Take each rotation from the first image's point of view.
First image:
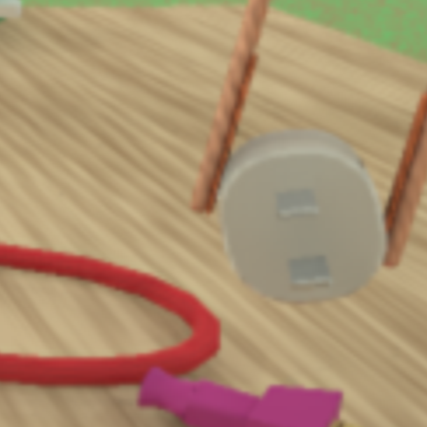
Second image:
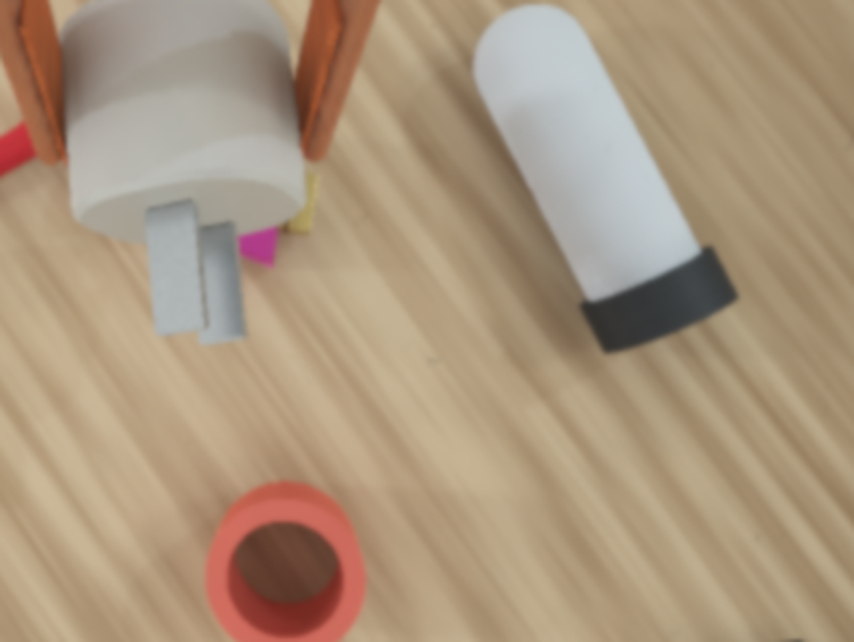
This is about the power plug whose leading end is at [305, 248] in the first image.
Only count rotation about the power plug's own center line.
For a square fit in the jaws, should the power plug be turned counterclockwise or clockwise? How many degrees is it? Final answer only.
25° clockwise
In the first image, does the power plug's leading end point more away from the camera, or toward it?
Toward
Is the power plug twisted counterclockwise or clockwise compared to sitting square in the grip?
Counterclockwise
